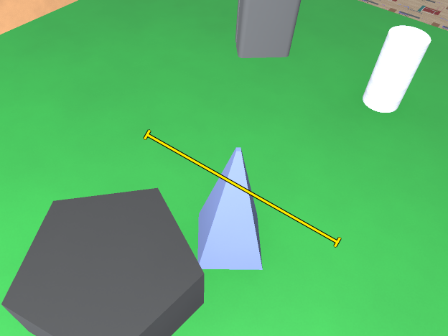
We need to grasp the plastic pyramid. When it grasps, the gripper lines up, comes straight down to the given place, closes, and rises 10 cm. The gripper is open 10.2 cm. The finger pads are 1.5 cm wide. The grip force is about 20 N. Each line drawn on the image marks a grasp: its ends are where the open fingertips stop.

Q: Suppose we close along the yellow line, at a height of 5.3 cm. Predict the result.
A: It's held firmly, and lifts cleanly.
